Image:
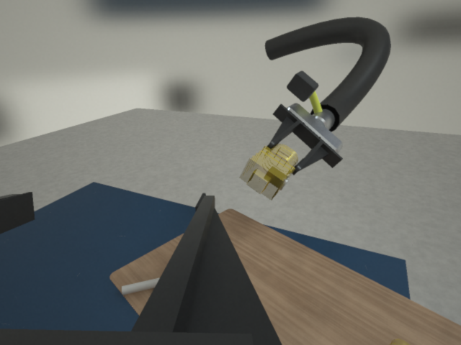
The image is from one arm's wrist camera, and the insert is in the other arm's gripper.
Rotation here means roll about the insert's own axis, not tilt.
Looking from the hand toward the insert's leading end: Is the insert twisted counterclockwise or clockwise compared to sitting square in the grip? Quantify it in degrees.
clockwise, 11 degrees
